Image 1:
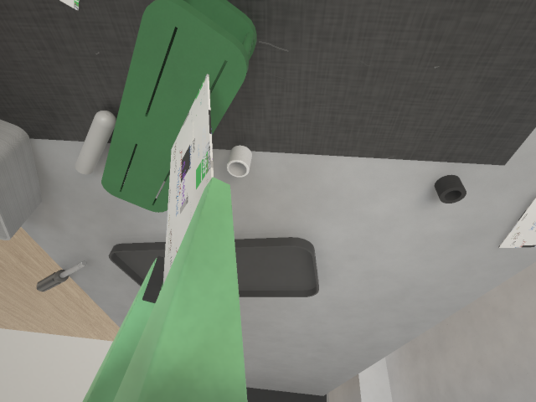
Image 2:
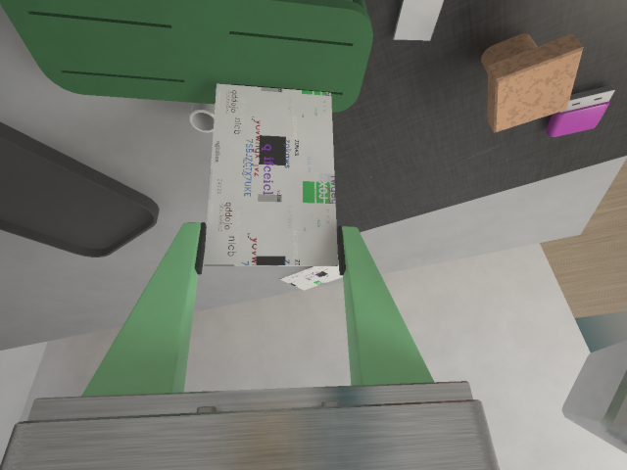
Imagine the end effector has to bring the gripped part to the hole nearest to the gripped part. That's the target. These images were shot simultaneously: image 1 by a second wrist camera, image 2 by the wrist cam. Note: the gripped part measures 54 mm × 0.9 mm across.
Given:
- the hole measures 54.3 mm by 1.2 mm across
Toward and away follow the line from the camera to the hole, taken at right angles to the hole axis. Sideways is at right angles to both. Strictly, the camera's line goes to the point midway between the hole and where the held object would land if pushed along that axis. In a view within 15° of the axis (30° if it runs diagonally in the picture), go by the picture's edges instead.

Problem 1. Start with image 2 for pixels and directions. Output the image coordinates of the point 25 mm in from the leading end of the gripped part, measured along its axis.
(274, 134)

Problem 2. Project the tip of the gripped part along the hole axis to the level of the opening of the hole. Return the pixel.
(275, 79)

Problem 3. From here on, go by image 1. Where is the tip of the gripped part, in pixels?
(187, 116)

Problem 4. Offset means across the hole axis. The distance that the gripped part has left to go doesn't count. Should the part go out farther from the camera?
No

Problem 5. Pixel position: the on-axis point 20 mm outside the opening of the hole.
(194, 124)

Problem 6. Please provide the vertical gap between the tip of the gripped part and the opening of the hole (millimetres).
7

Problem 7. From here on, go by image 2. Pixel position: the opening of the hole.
(289, 89)

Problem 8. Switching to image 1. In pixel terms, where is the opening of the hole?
(204, 103)

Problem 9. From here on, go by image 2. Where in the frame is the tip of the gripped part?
(275, 88)

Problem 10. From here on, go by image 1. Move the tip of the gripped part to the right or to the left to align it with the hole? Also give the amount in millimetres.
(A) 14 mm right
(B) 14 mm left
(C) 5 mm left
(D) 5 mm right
D

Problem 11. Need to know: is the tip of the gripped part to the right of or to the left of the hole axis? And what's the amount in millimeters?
5 mm left

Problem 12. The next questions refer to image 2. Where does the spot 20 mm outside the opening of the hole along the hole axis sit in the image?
(289, 115)

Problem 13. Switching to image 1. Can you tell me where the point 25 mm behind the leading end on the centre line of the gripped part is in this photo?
(187, 149)

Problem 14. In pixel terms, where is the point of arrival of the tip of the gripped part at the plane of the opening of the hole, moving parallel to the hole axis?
(191, 109)

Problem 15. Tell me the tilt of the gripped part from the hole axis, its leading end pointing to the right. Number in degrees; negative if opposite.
-16

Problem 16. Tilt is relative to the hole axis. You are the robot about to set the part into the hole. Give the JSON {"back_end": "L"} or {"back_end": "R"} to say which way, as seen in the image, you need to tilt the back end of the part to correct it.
{"back_end": "L"}
